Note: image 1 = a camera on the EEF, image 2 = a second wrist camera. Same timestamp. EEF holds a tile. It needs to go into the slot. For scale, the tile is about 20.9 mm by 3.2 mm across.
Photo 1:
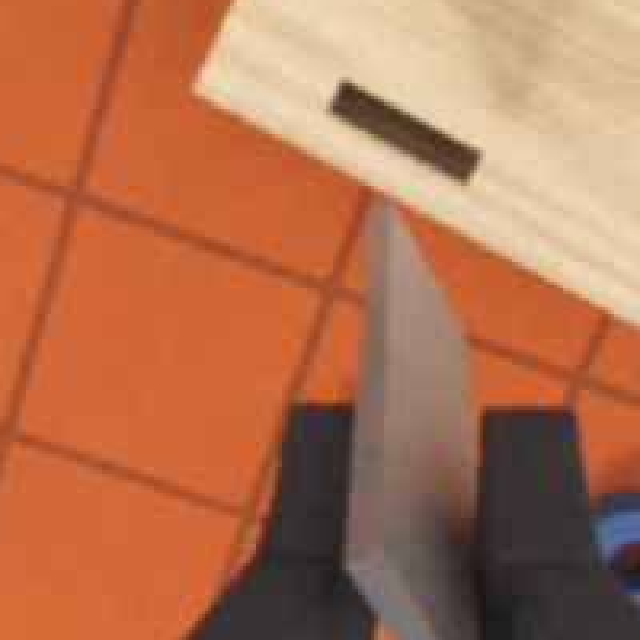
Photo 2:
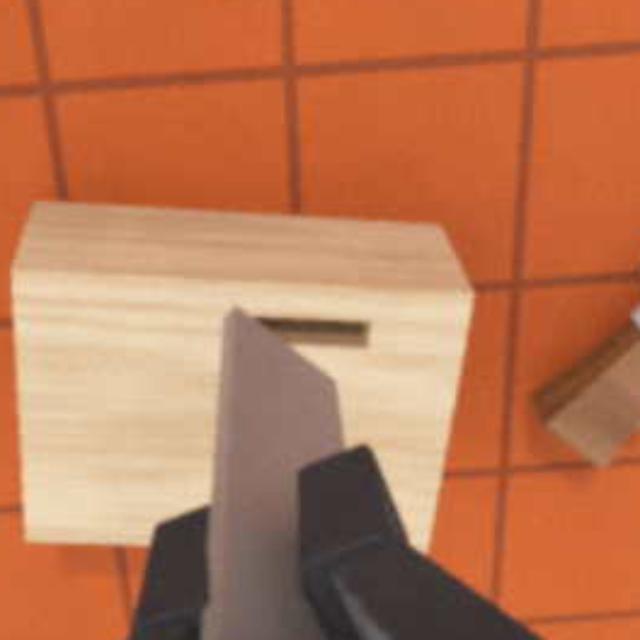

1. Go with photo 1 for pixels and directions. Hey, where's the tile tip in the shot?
(417,272)
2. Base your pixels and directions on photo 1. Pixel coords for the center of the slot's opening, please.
(405,133)
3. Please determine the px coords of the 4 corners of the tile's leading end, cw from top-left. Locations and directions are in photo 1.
(369,210), (391,199), (464,333), (443,343)
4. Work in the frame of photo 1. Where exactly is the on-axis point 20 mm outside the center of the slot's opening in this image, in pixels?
(401,162)
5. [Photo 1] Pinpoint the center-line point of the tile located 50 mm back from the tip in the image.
(420,436)
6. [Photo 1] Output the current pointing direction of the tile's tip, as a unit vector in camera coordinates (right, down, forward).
[0.01, -0.46, 0.89]
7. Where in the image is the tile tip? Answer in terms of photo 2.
(280,349)
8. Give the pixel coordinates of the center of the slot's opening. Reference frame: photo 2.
(308,333)
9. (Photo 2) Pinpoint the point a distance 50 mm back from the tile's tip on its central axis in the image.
(287,502)
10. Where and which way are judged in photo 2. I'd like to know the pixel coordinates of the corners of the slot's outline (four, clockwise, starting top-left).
(248,316), (371,322), (368,349), (246,343)
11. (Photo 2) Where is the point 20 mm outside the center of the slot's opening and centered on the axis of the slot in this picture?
(318,380)
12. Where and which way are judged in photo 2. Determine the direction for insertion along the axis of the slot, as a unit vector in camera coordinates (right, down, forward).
[-0.06, -0.57, 0.82]
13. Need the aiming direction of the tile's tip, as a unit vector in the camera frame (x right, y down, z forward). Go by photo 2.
[-0.02, -0.54, 0.84]
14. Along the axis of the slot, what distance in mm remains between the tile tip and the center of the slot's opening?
29.6 mm
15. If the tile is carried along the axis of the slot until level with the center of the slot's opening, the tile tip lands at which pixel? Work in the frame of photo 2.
(270,280)
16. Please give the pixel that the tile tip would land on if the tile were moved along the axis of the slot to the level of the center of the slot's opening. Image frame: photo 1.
(421,217)
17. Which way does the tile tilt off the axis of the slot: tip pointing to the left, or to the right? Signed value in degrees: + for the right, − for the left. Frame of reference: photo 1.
-1
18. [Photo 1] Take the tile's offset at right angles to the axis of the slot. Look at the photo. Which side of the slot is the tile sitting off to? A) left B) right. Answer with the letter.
B
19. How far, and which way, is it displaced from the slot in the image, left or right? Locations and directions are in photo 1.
2.5 mm right
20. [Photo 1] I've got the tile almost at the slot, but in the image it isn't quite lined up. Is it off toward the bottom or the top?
bottom
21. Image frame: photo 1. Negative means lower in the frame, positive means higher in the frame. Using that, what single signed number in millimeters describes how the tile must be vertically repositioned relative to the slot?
+12.5 mm
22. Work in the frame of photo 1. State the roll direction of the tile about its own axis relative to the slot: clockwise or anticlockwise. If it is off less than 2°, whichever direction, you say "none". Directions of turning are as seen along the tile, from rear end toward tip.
Clockwise
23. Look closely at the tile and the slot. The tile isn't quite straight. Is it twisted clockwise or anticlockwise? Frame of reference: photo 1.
clockwise
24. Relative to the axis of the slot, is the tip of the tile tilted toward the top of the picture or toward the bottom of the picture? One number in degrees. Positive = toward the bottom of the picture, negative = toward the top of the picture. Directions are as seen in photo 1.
-3
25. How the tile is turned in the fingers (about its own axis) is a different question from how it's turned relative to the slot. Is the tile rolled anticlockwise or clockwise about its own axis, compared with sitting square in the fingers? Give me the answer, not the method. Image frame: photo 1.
Anticlockwise
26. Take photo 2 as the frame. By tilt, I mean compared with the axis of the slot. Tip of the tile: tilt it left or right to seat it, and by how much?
Left by 2°
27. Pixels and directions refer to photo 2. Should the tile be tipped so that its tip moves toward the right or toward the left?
Its tip should move toward the left.
